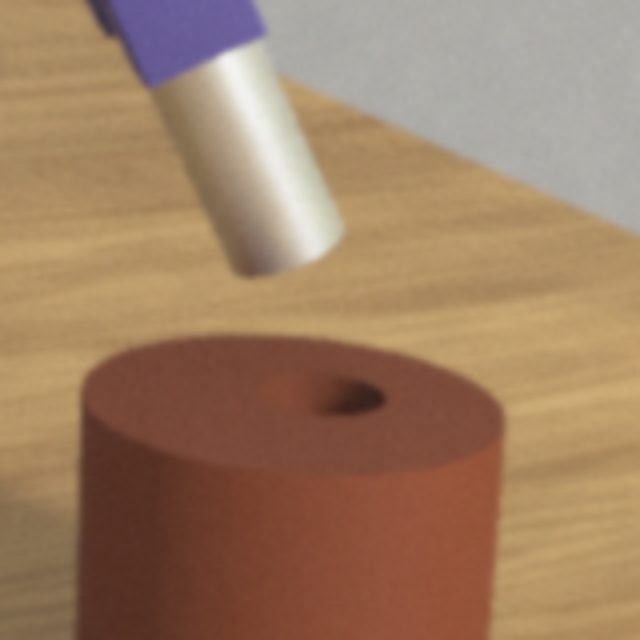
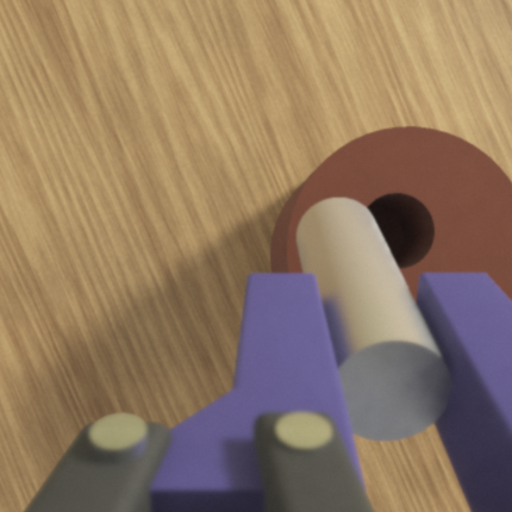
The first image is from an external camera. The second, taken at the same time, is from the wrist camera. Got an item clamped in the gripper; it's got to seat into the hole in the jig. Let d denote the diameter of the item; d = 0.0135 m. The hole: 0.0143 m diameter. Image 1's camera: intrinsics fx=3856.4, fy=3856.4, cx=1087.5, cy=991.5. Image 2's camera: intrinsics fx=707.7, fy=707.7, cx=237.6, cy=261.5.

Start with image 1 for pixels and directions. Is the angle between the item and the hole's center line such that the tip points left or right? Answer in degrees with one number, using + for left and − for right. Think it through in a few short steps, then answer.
Tip at (287, 248)
20 mm back along its center line: (214, 88)
If it were straight, that would be at (296, 74)
The difference has a component of 81.1 px left
At about 9.28 px/mm, that's 81.1 / 9.28 = 8.7 mm
Its back end leans asin(8.7 / 20) = 26° that way, so its tip points right
Final answer: -26
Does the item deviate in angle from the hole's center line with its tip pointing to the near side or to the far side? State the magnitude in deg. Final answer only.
far side, 5°
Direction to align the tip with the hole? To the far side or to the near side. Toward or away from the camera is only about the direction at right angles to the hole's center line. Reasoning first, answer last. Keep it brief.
Image 1: tip at (287, 248), hole at (322, 394)
Image 2: tip at (336, 235), hole at (396, 230)
Let g be the gap along the axis, d the offset away from image 1's camera, and s the offset to the right in image 1
s ≈ -4.7 mm
In image 1 it looks 16.0 mm out along the axis: 0.95 g + 0.33 d = 16.0
In image 2 it looks -9.8 mm out along the axis: 0.26 g - 0.86 d + 0.44 s = -9.8
Solving: g = 12.4 mm, d = 12.7 mm
Final answer: near side
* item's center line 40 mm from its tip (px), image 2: (382, 368)
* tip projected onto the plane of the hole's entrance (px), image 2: (324, 239)
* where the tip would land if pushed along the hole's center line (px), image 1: (282, 354)
